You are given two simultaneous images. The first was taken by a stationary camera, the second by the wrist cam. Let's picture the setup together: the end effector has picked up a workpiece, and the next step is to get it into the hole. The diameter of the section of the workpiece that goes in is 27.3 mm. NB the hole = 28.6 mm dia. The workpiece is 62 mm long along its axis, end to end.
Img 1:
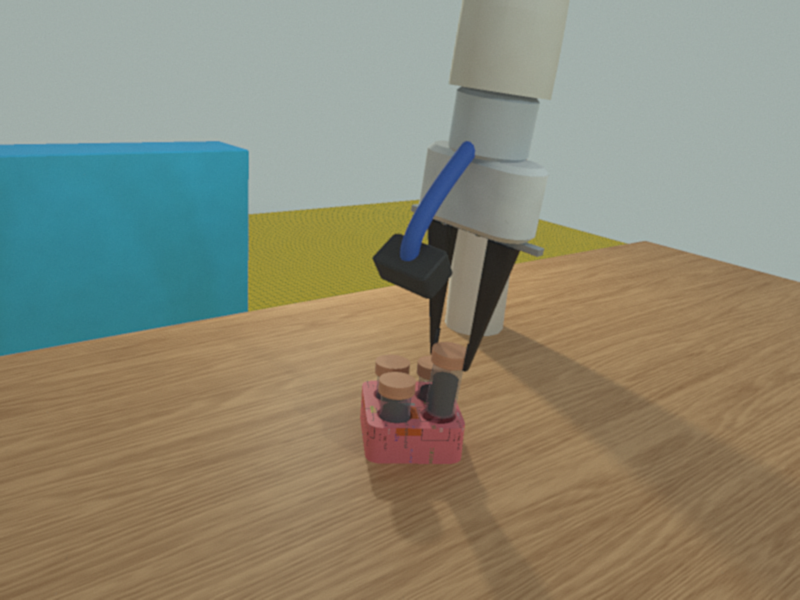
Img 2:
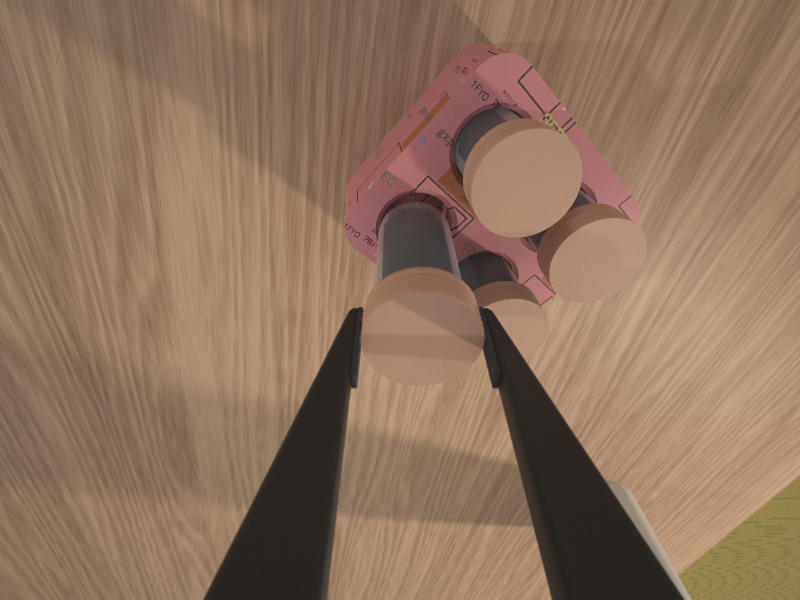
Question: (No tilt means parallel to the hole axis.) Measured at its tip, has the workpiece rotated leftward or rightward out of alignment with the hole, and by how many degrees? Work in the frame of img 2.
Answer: Rightward, 5°
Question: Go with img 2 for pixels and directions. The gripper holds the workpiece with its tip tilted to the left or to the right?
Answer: The tip is tilted to the right.
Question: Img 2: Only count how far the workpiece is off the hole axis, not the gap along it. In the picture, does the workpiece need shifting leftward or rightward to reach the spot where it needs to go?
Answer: It needs shifting rightward.
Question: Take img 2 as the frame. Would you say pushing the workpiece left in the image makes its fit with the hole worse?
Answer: Yes
